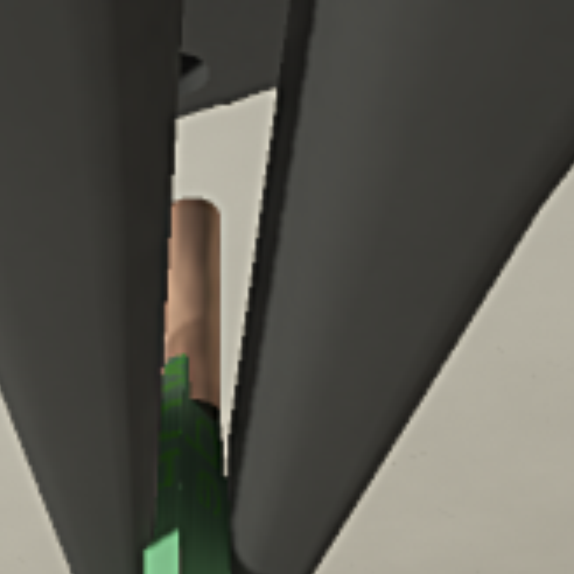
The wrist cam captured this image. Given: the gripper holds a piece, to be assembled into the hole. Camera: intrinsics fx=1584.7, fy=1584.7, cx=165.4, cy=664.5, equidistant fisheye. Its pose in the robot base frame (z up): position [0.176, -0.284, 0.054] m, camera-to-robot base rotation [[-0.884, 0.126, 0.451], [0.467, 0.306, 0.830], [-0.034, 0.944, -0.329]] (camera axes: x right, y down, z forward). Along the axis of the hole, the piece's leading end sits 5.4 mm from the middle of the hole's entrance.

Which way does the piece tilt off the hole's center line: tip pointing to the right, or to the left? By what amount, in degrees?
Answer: 0°

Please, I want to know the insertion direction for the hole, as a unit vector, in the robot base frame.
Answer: [0.02, 0.00, -1.00]
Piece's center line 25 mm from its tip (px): [189, 553]
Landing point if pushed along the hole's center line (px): [193, 150]
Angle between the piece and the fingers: 90°
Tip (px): [192, 212]
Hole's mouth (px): [176, 73]
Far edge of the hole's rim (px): [176, 94]

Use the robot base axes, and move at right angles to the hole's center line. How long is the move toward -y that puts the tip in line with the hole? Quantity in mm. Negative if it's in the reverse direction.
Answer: 7.7

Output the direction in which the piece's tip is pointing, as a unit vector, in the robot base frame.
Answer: [0.02, 0.00, -1.00]
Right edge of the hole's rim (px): [208, 74]

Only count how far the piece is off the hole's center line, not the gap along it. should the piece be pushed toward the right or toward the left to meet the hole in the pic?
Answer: toward the left

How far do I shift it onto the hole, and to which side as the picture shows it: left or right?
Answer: 1.1 mm to the left
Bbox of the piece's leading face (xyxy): [165, 196, 219, 228]
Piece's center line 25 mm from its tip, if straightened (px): [189, 553]
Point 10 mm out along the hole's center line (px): [174, 195]

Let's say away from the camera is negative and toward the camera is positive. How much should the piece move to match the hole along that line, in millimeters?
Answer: +8.1 mm

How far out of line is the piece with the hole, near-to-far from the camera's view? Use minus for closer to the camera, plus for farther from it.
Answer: +8.1 mm
